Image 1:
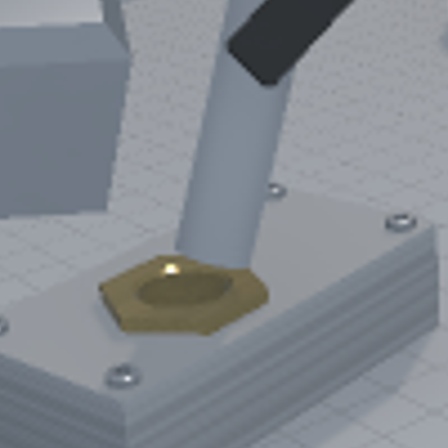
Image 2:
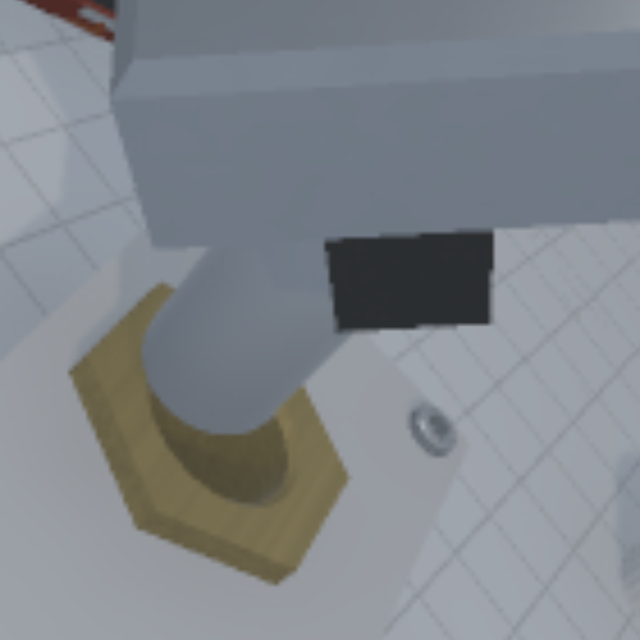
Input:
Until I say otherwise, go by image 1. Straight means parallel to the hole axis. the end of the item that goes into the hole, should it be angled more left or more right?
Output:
right

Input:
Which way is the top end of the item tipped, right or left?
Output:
It's tipped right.

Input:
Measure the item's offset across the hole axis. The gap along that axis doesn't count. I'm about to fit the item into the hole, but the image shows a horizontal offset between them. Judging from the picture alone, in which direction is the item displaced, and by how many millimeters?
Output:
Right, 6.1 mm.

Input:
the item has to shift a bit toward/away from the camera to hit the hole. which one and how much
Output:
away, 1.3 mm

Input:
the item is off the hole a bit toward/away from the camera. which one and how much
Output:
toward, 1.3 mm

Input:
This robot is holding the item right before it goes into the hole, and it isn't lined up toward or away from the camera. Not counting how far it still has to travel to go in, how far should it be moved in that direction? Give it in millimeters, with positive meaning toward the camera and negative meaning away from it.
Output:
-1.3 mm

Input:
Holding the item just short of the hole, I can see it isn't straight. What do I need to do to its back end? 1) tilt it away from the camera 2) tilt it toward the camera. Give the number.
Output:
2
